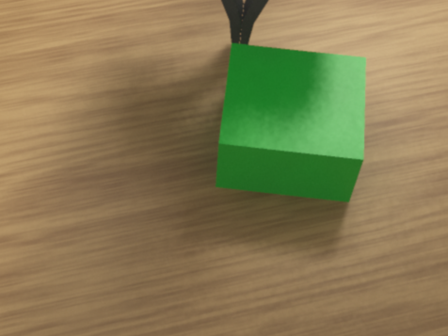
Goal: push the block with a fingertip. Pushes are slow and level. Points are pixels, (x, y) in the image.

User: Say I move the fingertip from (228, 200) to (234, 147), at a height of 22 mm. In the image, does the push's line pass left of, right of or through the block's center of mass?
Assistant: Left of it

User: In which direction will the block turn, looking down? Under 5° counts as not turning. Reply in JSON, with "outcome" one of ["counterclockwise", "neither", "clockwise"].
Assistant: {"outcome": "clockwise"}
